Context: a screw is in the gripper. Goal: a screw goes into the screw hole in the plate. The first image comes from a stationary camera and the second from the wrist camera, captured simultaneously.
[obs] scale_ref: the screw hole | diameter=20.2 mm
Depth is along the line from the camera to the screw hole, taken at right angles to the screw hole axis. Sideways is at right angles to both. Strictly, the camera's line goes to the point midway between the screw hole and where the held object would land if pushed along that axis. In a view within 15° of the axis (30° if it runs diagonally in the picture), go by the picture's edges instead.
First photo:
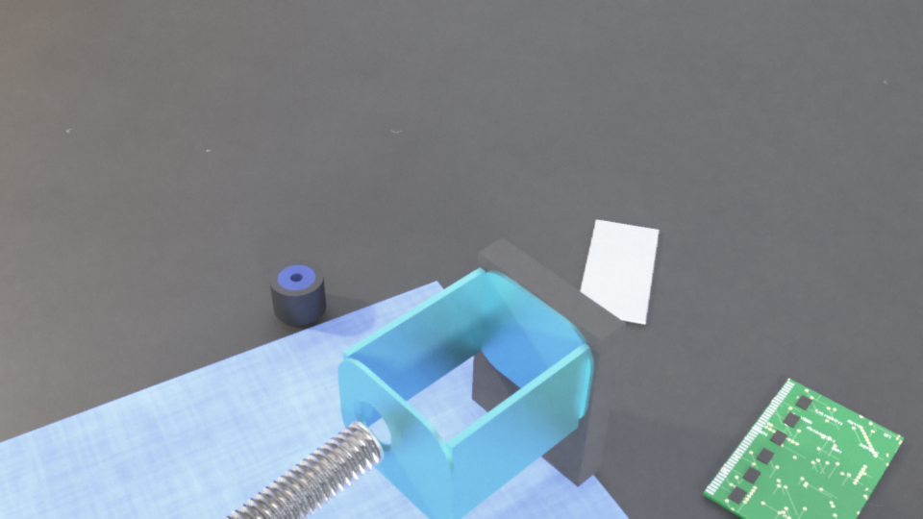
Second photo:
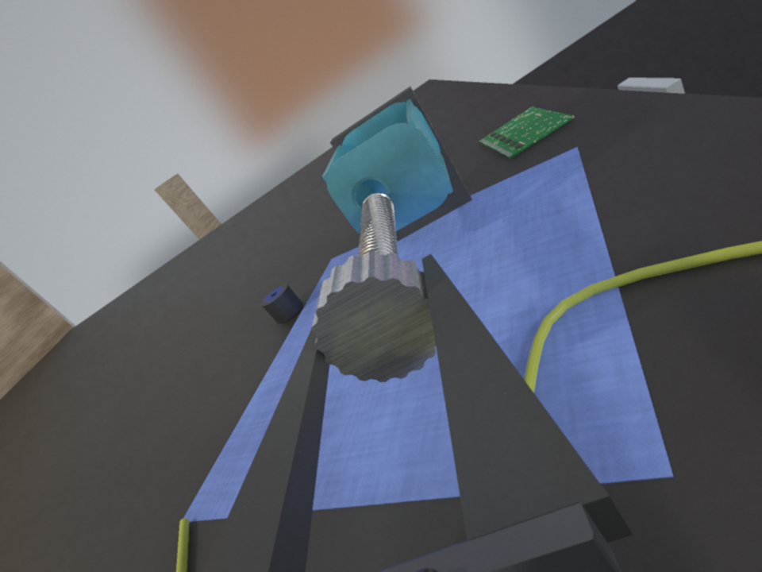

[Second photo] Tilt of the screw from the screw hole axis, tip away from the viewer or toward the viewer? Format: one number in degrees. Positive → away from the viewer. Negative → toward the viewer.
0.6
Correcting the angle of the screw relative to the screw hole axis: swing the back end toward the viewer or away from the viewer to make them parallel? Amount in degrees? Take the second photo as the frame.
away, 0.6°
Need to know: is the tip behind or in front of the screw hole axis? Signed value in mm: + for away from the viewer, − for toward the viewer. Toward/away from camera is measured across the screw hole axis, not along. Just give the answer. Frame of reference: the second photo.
6.0
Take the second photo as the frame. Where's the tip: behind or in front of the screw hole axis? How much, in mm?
behind, 6.0 mm
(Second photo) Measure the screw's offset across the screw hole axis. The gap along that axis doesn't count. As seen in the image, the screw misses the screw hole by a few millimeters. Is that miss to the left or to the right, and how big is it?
To the right, 5.2 mm
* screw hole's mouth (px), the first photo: (372,424)
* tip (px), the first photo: (368,440)
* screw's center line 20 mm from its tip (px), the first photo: (330,469)
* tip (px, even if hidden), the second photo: (378,208)
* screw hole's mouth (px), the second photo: (371,196)
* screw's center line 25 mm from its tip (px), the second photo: (378,223)
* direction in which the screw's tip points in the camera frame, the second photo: [0.00, -0.51, 0.86]
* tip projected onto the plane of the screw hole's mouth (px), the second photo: (378,206)
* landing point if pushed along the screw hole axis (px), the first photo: (373,437)
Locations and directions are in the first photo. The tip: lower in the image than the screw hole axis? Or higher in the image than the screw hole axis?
lower
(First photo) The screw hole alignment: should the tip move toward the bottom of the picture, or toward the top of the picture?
up
